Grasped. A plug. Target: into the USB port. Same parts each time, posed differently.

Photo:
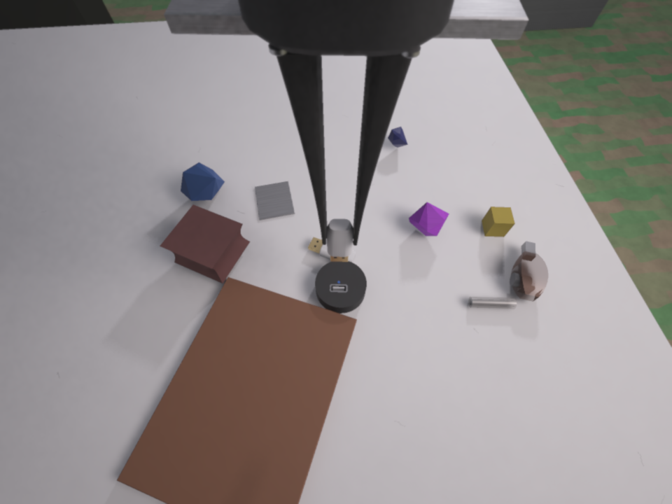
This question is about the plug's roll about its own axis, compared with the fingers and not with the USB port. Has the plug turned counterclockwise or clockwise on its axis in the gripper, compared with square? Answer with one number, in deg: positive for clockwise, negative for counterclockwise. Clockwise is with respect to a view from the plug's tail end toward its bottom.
0
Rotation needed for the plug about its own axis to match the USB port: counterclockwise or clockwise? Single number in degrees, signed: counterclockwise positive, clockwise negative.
0
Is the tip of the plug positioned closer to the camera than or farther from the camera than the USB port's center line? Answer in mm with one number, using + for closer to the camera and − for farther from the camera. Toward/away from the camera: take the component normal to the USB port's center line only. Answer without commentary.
0.0
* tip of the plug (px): x=339, y=258
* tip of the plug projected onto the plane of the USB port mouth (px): x=338, y=288

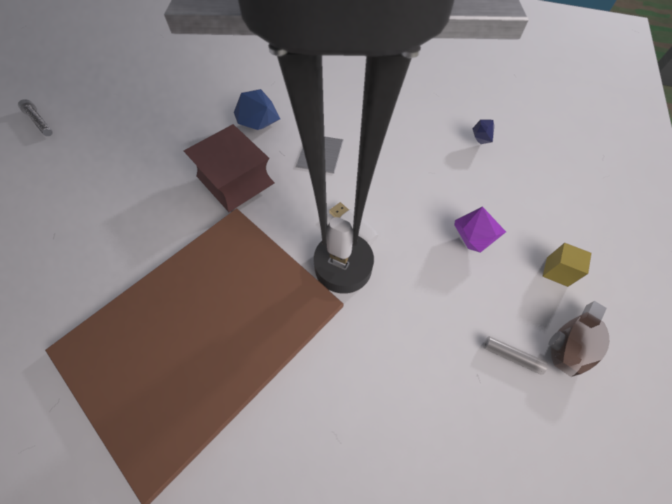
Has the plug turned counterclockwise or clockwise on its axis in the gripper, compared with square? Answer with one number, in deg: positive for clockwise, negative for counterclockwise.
25
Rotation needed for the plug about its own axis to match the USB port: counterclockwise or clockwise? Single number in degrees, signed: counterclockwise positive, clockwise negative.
0
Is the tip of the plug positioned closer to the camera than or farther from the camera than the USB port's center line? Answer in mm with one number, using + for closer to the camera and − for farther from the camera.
0.0
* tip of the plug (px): x=338, y=258
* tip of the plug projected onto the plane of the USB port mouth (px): x=338, y=262

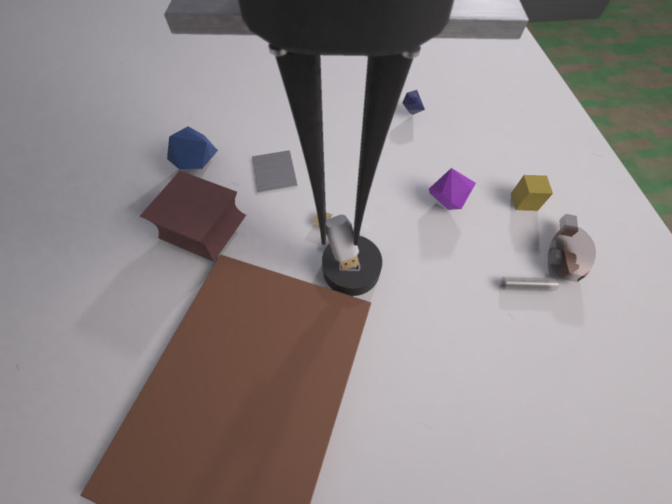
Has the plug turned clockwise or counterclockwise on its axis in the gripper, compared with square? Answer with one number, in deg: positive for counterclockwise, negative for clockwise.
20
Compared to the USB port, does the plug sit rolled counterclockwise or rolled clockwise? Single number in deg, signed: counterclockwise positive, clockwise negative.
21
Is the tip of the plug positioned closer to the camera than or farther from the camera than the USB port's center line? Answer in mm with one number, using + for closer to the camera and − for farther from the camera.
3.1
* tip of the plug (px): x=350, y=265
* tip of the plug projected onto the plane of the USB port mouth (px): x=349, y=270

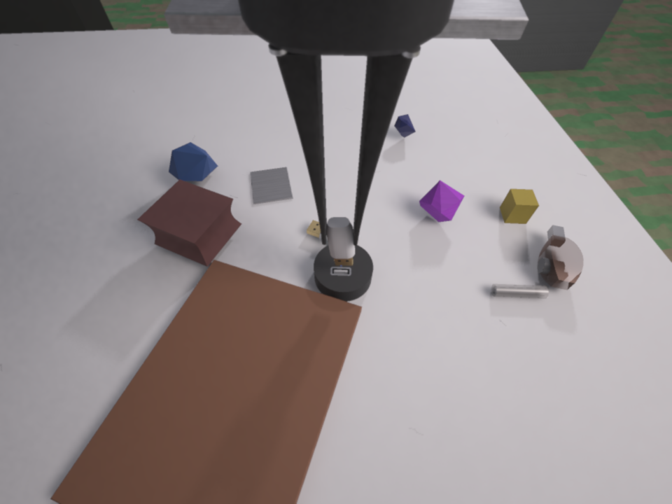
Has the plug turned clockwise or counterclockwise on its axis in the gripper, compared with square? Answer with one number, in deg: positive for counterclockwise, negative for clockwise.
-2
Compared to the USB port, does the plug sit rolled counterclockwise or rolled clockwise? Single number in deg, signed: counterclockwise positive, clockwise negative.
-1
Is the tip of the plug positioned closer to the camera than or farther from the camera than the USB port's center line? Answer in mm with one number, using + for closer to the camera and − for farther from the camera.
0.1
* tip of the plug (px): x=344, y=262
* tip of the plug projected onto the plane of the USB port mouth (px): x=343, y=271

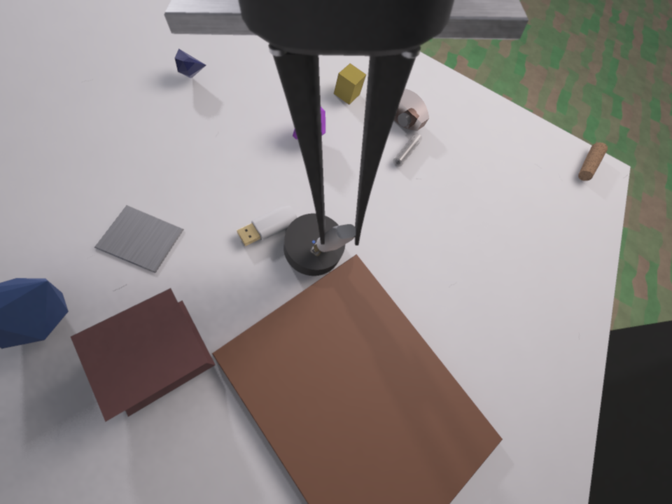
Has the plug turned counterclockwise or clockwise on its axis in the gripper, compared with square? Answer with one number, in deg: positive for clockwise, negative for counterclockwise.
-17
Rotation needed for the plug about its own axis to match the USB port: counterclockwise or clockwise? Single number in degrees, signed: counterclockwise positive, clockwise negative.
37
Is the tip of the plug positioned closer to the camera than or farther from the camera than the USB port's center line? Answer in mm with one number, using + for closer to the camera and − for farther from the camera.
0.7
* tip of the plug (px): x=321, y=247
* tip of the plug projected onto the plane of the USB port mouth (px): x=321, y=248

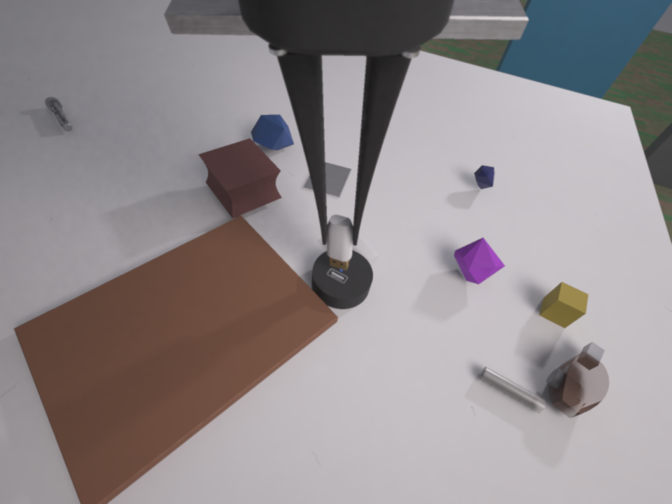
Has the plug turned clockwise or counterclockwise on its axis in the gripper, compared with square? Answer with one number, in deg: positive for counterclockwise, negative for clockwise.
-21
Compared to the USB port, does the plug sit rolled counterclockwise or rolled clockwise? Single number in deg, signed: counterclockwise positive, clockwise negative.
8
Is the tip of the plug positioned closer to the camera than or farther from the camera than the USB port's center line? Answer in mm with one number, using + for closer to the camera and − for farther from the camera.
-2.2
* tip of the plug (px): x=339, y=265
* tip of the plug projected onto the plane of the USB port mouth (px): x=337, y=273

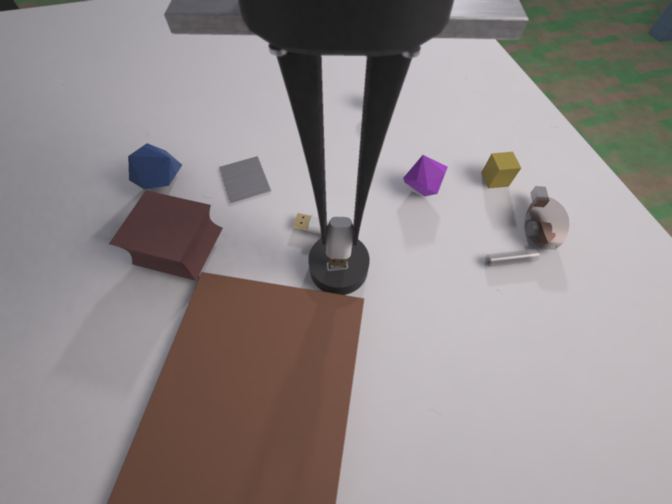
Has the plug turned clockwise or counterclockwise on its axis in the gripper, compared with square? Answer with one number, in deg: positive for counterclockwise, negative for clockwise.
0
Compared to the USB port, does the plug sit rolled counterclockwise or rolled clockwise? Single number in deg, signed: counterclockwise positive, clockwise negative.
-9
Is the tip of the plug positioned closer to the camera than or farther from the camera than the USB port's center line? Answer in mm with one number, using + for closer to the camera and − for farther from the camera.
0.1
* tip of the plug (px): x=337, y=263
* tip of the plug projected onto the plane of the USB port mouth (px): x=337, y=265
